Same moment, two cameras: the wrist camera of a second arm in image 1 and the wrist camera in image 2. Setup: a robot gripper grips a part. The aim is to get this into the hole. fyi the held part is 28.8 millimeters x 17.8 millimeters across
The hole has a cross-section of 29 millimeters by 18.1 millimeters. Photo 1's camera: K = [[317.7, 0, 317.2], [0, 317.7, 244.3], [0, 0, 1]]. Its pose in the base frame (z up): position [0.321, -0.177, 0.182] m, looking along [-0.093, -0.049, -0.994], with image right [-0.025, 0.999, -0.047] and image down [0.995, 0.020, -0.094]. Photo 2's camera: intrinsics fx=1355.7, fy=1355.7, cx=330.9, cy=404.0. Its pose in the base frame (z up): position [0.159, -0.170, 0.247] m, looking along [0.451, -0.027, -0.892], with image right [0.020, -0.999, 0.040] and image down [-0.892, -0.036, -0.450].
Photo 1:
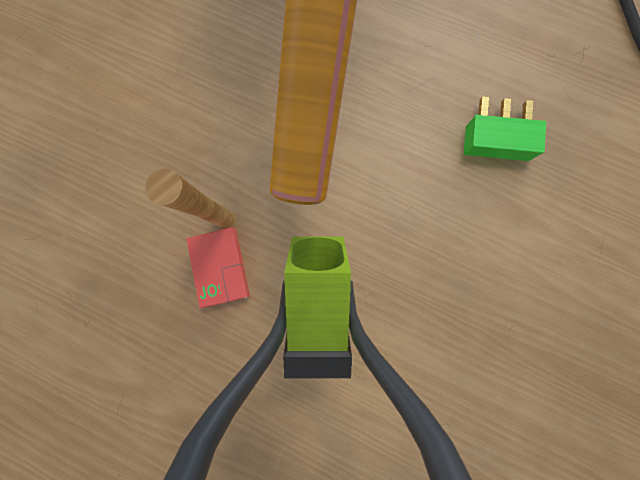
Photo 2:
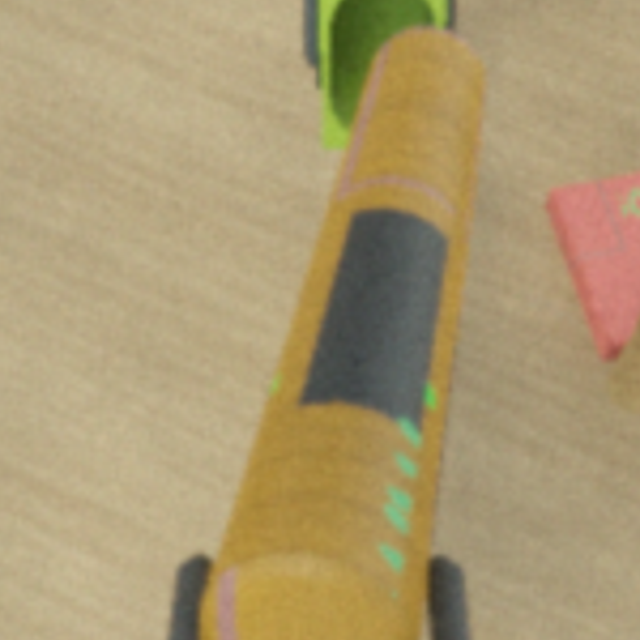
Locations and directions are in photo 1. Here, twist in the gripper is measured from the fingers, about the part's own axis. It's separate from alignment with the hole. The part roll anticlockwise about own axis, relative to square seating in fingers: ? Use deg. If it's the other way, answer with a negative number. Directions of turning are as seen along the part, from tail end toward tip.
0.0

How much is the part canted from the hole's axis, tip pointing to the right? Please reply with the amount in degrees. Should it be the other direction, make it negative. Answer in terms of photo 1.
-8.1

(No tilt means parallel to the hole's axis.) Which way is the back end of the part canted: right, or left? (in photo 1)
It's canted right.

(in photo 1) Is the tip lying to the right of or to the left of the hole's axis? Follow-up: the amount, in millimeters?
6.2 mm left

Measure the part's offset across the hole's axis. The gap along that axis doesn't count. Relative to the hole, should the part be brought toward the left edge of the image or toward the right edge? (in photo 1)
It should be brought toward the right edge.
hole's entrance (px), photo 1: (317, 252)
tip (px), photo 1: (298, 193)
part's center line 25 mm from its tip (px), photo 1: (308, 111)
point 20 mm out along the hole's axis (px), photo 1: (317, 196)
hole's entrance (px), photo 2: (382, 63)
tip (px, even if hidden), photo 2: (426, 114)
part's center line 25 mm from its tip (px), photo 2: (411, 185)
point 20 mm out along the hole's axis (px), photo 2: (386, 111)
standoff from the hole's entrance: 21.0 mm
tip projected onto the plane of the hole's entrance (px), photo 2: (418, 63)
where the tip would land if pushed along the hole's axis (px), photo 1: (300, 252)

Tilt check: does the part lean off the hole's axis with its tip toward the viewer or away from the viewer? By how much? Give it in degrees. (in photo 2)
1.3 deg away

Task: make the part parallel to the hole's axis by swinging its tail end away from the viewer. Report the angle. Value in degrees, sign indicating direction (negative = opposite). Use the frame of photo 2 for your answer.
1.3
